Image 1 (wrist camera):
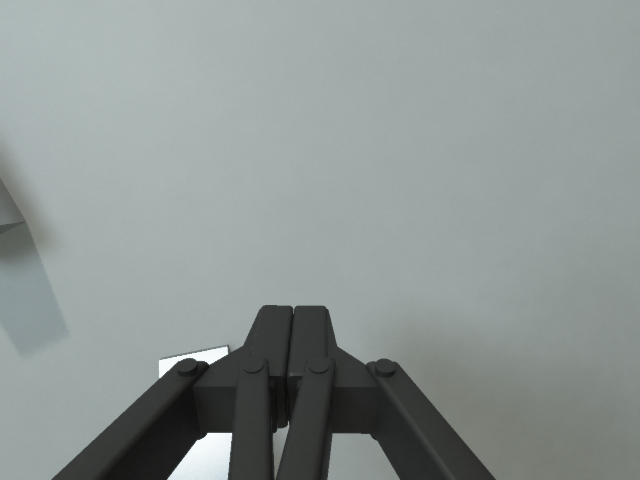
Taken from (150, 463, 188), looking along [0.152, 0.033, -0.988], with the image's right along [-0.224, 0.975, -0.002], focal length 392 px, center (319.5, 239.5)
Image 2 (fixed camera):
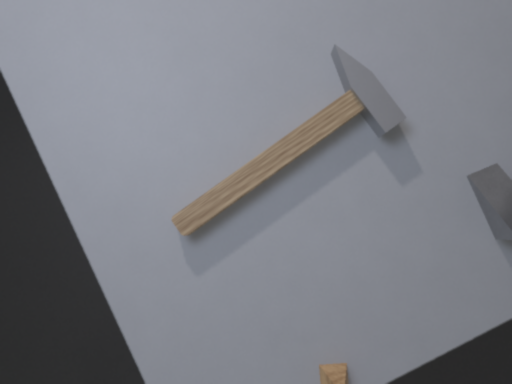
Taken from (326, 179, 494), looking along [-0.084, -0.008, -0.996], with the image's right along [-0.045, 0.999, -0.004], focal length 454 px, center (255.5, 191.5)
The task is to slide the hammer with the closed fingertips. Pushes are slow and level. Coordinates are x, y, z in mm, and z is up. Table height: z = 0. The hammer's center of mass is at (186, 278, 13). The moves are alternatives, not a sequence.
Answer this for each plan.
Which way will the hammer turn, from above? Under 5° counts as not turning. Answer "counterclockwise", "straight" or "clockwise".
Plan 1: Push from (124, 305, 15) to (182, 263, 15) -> counterclockwise
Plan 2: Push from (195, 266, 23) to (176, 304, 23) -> straight
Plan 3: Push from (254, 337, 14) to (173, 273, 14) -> counterclockwise
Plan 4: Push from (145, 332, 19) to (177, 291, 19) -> straight
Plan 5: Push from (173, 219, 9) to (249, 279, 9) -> counterclockwise
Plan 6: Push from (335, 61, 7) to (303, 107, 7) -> straight
